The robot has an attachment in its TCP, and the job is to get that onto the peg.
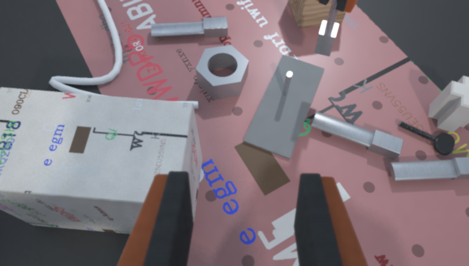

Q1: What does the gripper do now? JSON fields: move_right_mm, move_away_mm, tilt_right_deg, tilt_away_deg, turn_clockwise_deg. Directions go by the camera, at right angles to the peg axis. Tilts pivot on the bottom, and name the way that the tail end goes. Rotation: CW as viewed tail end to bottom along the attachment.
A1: {"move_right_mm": -19.8, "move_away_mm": -24.8, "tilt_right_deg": 3, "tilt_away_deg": 2, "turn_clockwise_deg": 5}
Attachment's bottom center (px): (323, 48)
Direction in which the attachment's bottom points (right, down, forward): [0.03, 0.45, 0.89]
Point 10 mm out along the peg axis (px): (291, 66)
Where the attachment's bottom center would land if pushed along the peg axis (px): (320, 57)
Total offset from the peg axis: 31.7 mm
